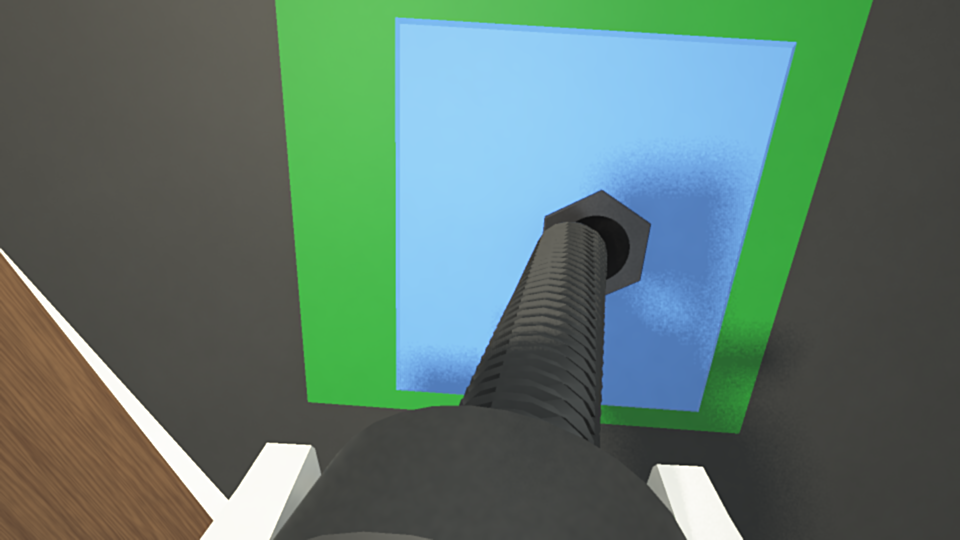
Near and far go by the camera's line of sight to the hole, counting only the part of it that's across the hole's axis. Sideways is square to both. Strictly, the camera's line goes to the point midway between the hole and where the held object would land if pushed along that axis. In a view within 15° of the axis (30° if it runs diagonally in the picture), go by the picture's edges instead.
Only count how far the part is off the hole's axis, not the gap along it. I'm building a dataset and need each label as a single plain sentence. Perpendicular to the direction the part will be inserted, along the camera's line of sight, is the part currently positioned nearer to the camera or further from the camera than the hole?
It is positioned nearer to the camera.

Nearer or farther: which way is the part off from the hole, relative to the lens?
Nearer

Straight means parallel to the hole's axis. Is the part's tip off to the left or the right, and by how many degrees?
The right, 11°

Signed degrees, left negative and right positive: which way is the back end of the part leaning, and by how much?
-11°

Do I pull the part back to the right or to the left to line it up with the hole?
right
